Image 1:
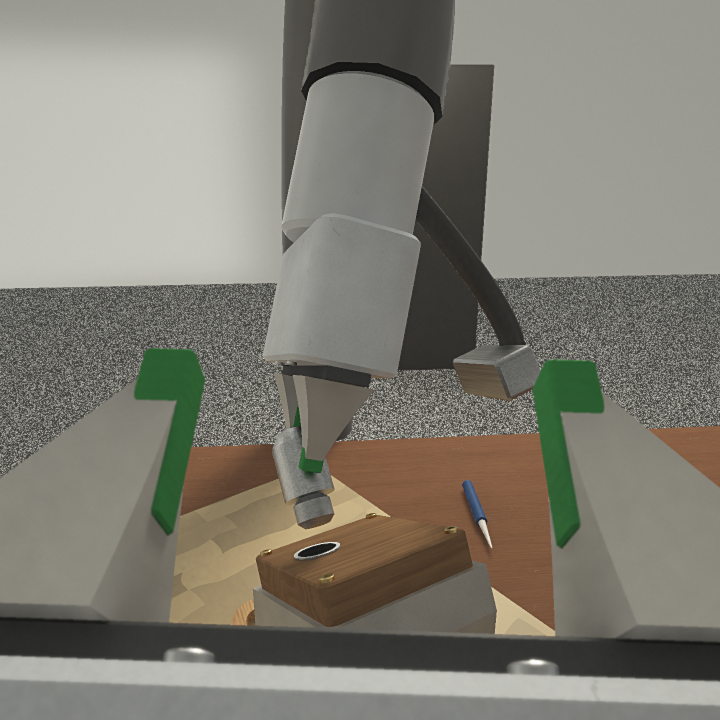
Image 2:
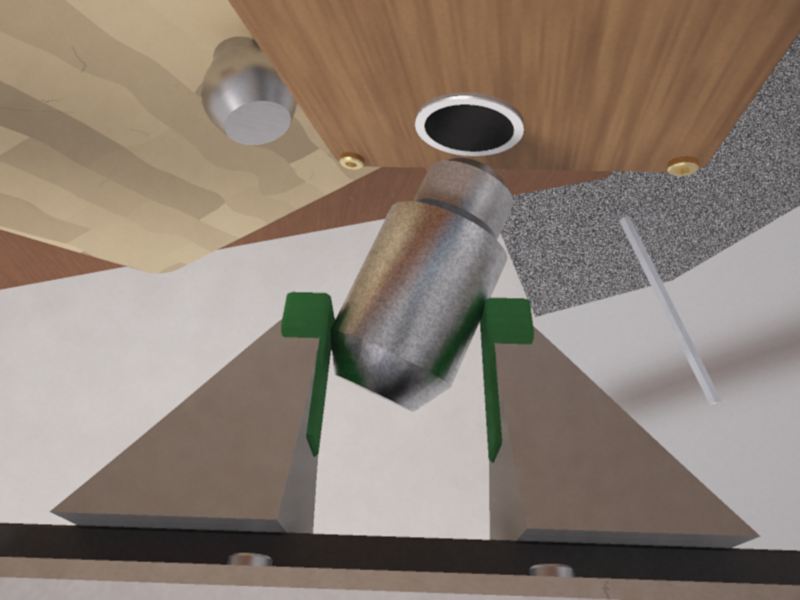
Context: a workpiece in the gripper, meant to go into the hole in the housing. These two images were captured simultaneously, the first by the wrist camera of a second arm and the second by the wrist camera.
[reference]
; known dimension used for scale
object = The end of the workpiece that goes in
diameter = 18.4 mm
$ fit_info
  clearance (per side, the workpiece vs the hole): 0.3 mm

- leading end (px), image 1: (317, 525)
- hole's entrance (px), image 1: (317, 549)
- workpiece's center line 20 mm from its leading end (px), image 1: (306, 484)
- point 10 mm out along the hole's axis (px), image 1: (312, 529)
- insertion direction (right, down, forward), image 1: [0.22, 0.97, -0.04]
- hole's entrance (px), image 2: (468, 129)
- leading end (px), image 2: (475, 176)
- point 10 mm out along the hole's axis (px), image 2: (463, 173)
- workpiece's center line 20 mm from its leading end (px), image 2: (435, 262)
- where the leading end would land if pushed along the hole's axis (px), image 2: (481, 124)
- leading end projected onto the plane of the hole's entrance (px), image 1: (323, 549)
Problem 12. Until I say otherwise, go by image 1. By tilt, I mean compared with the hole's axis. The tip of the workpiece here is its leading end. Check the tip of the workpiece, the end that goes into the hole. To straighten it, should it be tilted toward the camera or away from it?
Away from it
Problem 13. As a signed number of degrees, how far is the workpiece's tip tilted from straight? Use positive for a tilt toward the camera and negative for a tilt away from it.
+18°
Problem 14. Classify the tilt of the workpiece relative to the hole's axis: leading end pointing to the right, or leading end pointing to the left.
right
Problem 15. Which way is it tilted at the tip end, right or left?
right
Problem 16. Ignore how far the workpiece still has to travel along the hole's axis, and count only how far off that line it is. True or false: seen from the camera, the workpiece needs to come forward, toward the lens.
False
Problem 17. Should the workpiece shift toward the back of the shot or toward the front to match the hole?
Toward the back
